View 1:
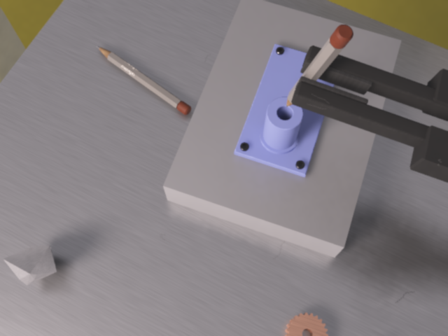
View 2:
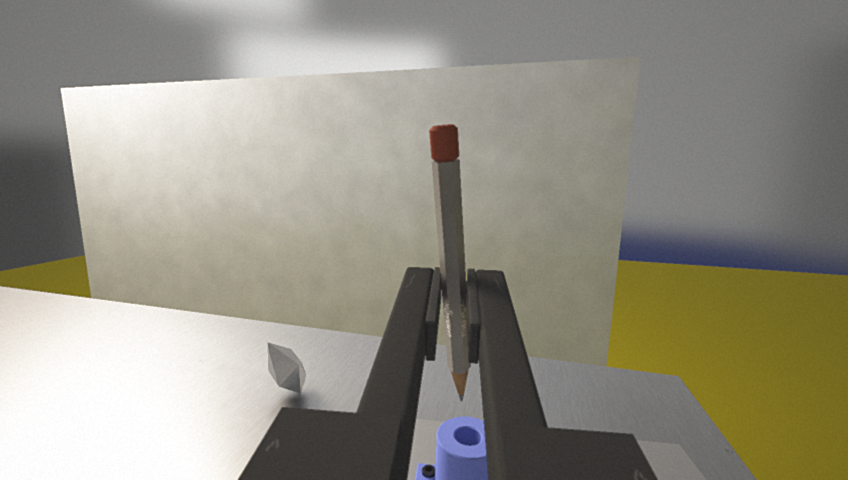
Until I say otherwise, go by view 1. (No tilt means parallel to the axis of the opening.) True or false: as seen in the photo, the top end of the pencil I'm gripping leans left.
False
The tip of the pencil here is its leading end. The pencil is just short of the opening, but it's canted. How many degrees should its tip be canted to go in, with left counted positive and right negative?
-10.2°
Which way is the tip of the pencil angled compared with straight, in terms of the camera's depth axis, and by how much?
Away from the camera, 5.8°
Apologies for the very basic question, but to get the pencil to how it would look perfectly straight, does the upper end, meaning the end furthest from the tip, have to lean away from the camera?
Yes
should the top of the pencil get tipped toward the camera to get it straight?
no
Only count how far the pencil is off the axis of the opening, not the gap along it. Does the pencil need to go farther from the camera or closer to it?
Farther from the camera, by 2.8 mm.
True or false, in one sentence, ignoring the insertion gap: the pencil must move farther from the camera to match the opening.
True, it must move farther from the camera.
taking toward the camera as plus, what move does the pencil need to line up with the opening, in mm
-2.8 mm
